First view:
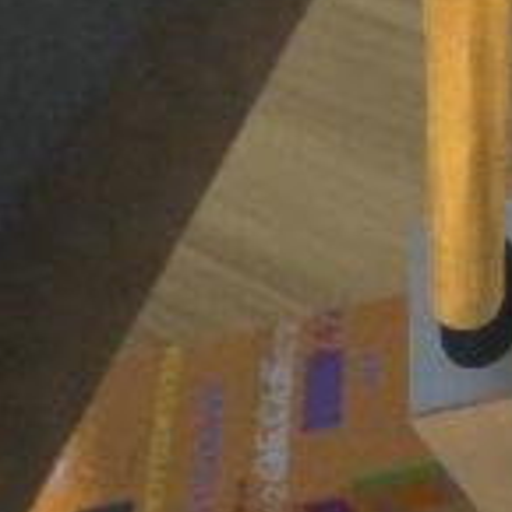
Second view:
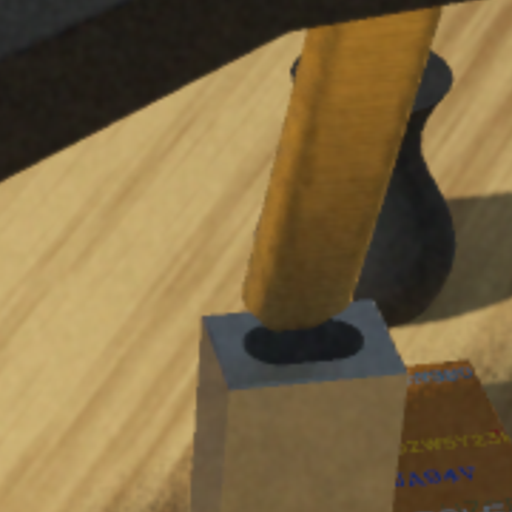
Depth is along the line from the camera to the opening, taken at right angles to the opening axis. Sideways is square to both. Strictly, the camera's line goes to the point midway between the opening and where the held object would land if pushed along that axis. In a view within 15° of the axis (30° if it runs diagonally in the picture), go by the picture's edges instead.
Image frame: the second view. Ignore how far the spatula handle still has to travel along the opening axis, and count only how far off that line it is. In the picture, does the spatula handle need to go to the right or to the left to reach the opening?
It needs to go to the right.
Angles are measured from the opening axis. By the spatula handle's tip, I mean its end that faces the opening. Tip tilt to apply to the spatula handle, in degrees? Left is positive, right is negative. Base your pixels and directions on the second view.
-6°
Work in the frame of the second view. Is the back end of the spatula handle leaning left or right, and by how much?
Right, 6°
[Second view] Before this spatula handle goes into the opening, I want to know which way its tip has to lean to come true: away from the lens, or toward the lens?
Toward the lens
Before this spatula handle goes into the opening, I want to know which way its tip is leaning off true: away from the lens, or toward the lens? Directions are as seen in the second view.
Away from the lens
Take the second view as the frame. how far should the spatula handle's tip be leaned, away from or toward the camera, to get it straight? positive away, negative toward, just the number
-21°
